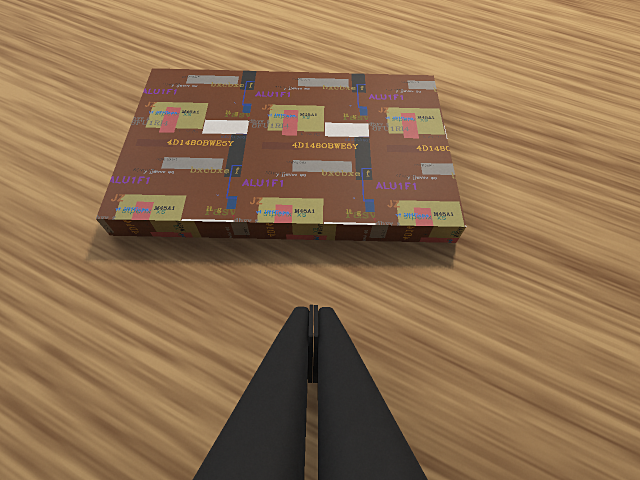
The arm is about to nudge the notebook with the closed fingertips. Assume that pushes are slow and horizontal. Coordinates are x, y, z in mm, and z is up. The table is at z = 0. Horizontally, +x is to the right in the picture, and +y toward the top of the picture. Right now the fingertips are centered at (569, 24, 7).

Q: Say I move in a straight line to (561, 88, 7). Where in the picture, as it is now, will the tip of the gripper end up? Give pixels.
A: (295, 174)

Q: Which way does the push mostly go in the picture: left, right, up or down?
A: up

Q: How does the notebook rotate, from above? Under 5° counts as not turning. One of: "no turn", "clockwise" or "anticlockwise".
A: no turn
